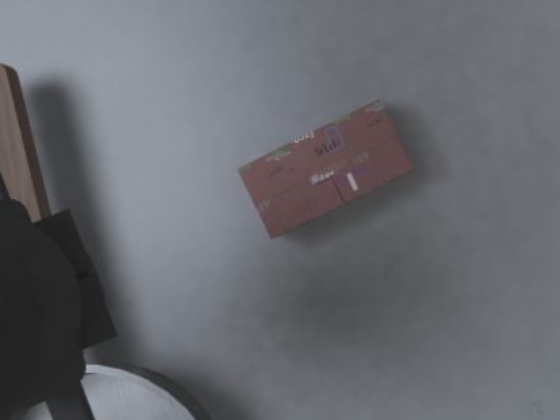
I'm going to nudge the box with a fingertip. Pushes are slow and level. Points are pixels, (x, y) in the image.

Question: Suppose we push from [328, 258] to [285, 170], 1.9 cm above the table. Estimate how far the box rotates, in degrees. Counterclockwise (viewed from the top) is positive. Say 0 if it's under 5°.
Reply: -44
